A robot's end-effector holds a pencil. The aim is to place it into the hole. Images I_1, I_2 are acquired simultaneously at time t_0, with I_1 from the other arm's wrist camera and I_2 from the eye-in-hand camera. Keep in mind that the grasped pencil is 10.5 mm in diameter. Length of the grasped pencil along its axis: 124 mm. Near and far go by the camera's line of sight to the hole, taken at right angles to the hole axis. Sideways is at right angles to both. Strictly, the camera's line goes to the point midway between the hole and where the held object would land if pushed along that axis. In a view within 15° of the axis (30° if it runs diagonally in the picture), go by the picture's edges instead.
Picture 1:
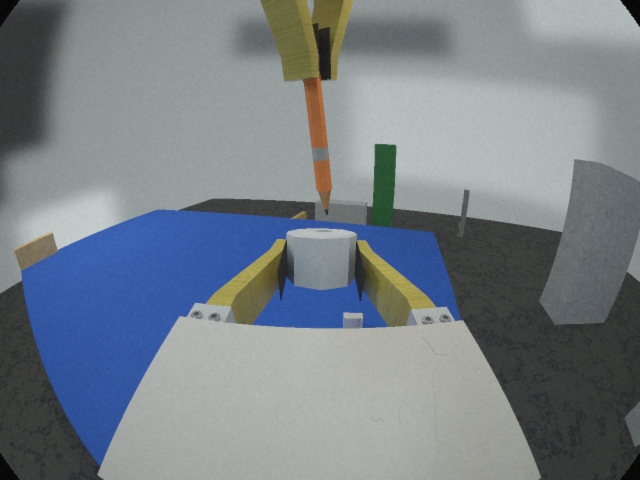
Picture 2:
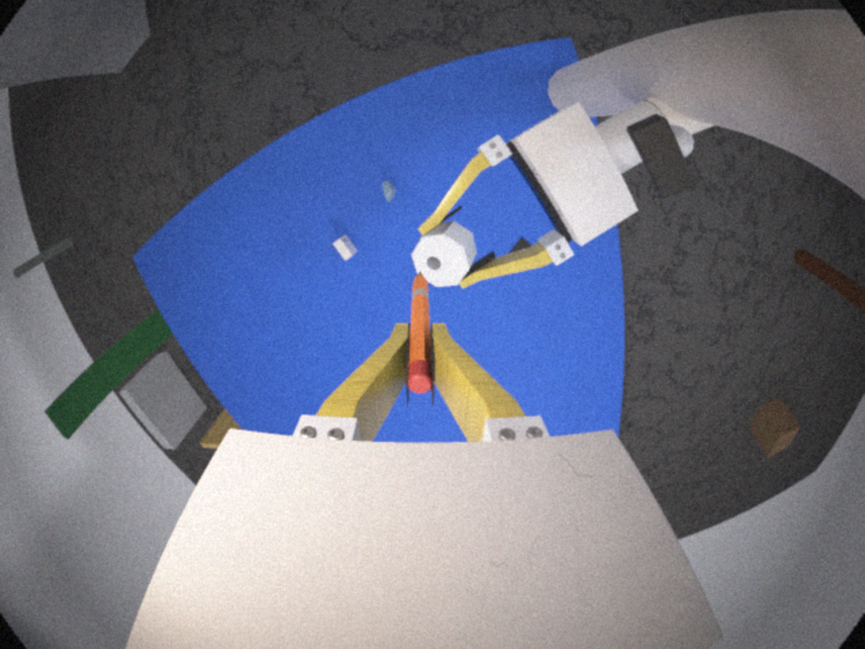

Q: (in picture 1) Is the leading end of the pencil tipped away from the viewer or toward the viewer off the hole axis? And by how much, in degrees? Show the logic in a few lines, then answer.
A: If it were straight, the pencil would be seen about 87° from end-on
It's seen about 68° from end-on
Its back end leans 87 - 68 = 19° toward the viewer, so its leading end points away from the viewer
Answer: away, 19 degrees
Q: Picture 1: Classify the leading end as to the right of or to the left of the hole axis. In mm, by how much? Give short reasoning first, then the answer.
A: Leading end at x=326, y=215, hole at x=323, y=231
Gap along the axis ≈ 10.4 mm
Pushed straight in, it lands at x=326, y=229
Its miss has a component of 2.7 px to the right
Scale that way ≈ 1.46 px/mm
Offset = 2.7 / 1.46 = 1.8 mm
Answer: right, 1.8 mm
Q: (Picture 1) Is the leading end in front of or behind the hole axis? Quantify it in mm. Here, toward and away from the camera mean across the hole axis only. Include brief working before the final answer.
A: Picture 1: leading end at x=326, y=215, hole at x=323, y=231
Picture 2: leading end at x=420, y=271, hole at x=433, y=263
Let g be the gap along the axis, d the offset away from picture 1's camera, and s the offset to the right in picture 1
s ≈ 1.9 mm
In picture 1 it looks 11.2 mm out along the axis: 0.99 g + 0.11 d = 11.2
In picture 2 it looks 10.9 mm out along the axis: 0.53 g + 0.79 d - 0.32 s = 10.9
Solving: g = 10.5 mm, d = 7.5 mm
Answer: behind, 7.5 mm
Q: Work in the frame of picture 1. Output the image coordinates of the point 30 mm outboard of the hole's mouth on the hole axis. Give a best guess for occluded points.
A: x=324, y=186
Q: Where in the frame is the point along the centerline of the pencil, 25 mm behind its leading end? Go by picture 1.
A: x=323, y=180
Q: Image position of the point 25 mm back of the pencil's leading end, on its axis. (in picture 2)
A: x=420, y=285
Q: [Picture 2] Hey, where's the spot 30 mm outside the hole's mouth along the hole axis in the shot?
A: x=420, y=282
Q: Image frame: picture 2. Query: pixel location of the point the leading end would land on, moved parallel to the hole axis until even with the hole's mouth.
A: x=424, y=265
